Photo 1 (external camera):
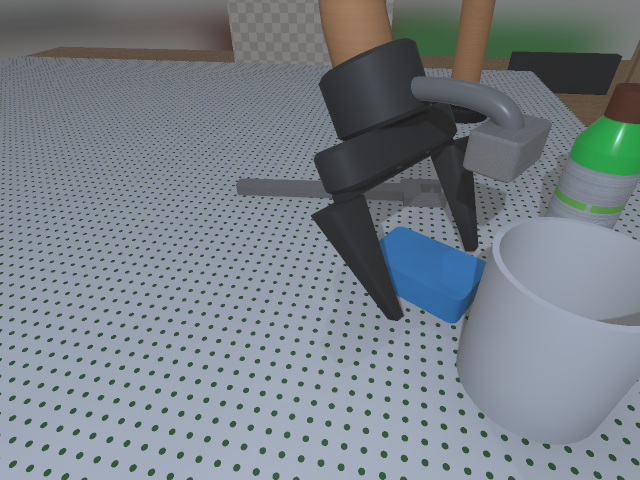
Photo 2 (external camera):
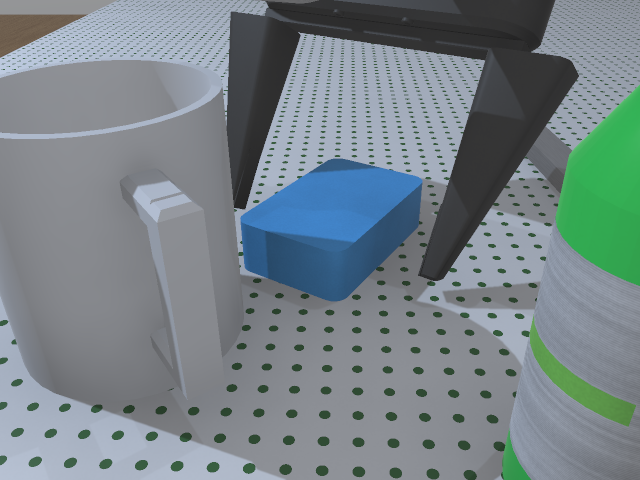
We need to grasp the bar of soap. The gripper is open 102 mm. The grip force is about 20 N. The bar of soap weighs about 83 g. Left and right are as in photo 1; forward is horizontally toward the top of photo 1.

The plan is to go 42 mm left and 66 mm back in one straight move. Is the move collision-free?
No.
